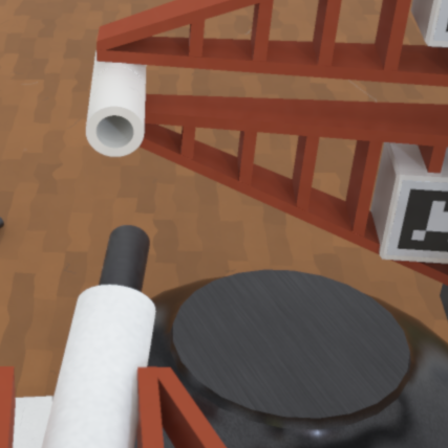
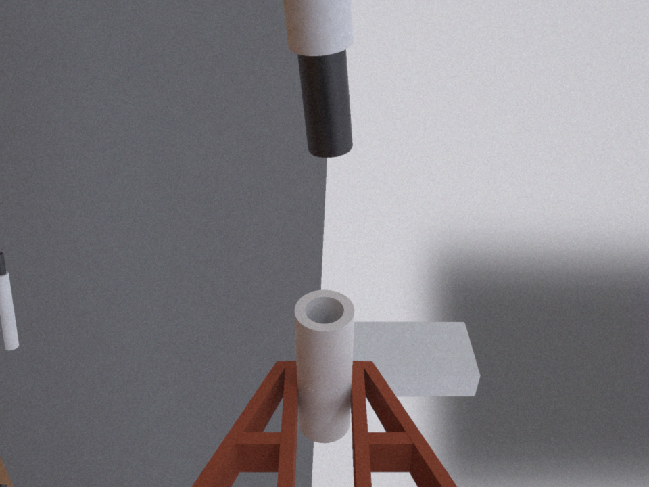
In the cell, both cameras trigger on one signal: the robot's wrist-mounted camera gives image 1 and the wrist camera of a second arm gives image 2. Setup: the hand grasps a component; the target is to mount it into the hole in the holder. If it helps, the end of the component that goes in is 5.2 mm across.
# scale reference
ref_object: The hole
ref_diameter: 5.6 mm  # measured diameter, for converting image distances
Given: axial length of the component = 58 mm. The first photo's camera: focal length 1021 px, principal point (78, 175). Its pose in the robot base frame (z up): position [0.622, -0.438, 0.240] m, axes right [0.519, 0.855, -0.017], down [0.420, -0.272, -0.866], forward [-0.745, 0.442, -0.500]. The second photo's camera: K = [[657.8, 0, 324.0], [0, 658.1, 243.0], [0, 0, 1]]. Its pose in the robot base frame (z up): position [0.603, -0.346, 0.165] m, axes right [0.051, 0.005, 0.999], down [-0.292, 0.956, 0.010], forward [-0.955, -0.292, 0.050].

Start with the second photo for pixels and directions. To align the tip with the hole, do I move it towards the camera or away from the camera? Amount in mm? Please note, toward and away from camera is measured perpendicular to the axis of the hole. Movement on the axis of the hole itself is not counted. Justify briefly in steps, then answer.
The second photo: tip at (330, 148), hole at (324, 309)
The first photo: tip at (129, 239), hole at (114, 131)
Let g be the gap along the axis, d the offset away from the second photo's camera, and s the offset to the right in the second photo
s ≈ 0.7 mm
In the second photo it looks 18.4 mm out along the axis: 0.72 g + 0.69 d = 18.4
In the first photo it looks 2.9 mm across the axis (right is positive): -1.0 d - 0.03 s = 2.9
Solving: g = 28.4 mm, d = -2.9 mm
Answer: away, 2.9 mm
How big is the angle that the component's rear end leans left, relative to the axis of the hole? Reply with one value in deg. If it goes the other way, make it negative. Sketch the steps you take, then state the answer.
Tip at (330, 148)
10 mm back along its center line: (322, 62)
If it were straight, that would be at (331, 65)
The difference has a component of 8.4 px left
At about 9.42 px/mm, that's 8.4 / 9.42 = 0.9 mm
Its rear end leans asin(0.9 / 10) = 5° that way, so its tip points right
Answer: 5
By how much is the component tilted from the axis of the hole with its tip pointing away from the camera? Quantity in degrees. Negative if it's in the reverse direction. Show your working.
If it were straight, the component would be seen about 60° from end-on
It's seen about 66° from end-on
Its rear end leans 66 - 60 = 6° away from the camera, so its tip points towards the camera
Answer: -6
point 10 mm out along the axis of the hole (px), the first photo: (112, 167)
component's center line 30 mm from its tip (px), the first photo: (91, 429)
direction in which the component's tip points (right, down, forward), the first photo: [0.17, -0.60, 0.78]
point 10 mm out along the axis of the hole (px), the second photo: (324, 256)
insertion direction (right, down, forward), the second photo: [0.00, 0.79, 0.61]
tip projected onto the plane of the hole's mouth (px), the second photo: (329, 324)
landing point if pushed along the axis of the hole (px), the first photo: (134, 128)
